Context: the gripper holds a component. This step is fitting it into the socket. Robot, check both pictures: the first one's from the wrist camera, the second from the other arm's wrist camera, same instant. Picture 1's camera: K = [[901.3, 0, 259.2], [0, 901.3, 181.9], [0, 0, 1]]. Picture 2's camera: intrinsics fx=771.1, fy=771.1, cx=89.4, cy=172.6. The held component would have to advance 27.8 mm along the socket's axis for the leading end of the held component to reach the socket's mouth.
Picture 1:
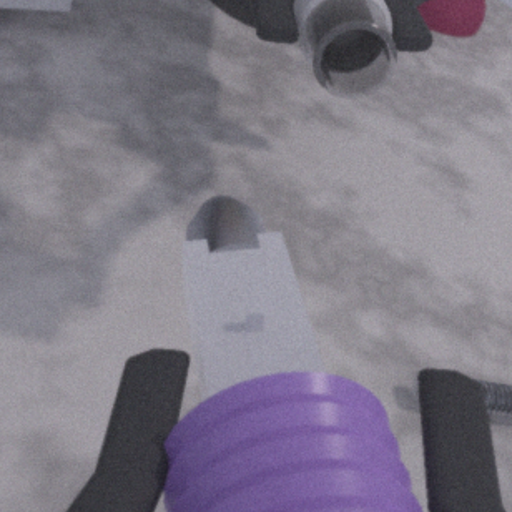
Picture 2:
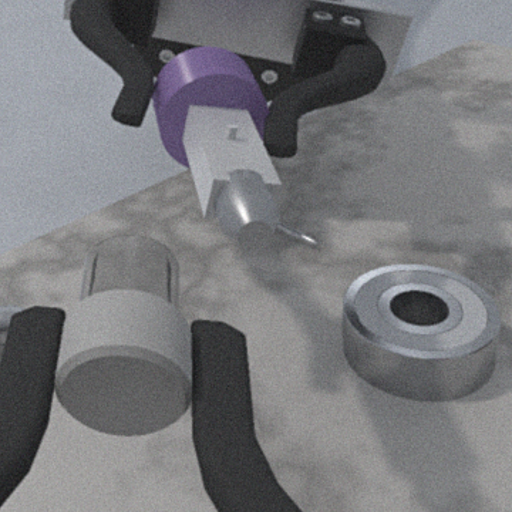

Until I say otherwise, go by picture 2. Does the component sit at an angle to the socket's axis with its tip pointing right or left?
right
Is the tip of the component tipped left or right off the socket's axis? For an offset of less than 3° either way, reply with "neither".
right
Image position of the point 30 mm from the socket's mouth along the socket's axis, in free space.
[139, 159]
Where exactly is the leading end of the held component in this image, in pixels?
[254, 235]
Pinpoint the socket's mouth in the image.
[131, 270]
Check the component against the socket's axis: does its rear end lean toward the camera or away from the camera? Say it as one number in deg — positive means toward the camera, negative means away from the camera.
-3
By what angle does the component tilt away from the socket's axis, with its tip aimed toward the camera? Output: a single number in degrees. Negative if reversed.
+3
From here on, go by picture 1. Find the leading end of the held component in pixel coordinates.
[220, 212]
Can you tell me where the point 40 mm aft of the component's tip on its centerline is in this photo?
[269, 421]
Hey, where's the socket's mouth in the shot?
[355, 61]
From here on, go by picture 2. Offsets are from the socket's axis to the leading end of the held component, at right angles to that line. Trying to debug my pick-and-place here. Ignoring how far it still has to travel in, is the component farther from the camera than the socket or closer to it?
Farther
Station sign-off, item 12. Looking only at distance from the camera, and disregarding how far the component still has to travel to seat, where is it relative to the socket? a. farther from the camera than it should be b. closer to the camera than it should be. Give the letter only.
a
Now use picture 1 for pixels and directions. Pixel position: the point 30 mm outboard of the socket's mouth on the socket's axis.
[386, 148]
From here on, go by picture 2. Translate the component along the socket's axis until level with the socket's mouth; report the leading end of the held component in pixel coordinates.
[268, 345]
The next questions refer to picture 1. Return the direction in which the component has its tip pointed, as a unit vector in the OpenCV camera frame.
[-0.18, -0.59, 0.79]
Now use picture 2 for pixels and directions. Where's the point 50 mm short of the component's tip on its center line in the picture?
[210, 113]
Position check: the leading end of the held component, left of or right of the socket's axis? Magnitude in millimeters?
right, 21.0 mm
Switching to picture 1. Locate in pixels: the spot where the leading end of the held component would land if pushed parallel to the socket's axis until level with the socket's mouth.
[216, 125]
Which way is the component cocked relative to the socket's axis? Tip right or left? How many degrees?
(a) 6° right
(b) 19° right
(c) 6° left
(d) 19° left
c
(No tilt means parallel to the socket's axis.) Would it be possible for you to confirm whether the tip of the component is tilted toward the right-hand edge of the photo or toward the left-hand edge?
It is tilted toward the left-hand edge.
